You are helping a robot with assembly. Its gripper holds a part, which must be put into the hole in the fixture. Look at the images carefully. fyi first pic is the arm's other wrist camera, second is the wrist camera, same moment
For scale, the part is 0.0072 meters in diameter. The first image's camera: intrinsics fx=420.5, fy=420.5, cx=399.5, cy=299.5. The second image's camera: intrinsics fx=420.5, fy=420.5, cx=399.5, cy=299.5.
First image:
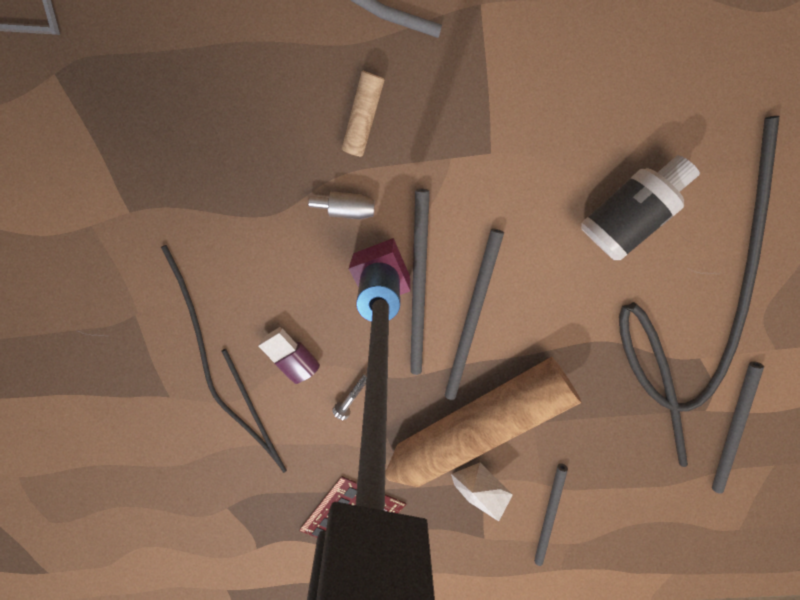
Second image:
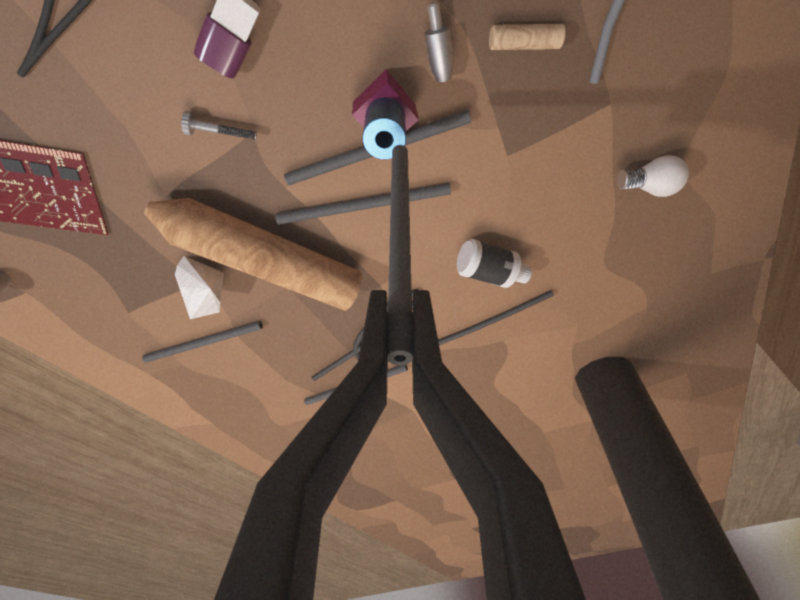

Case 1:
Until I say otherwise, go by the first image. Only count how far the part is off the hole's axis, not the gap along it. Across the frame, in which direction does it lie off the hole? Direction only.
right

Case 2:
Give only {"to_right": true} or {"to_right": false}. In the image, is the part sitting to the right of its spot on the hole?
{"to_right": true}

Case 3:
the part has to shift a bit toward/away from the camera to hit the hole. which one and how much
away, 7.3 mm
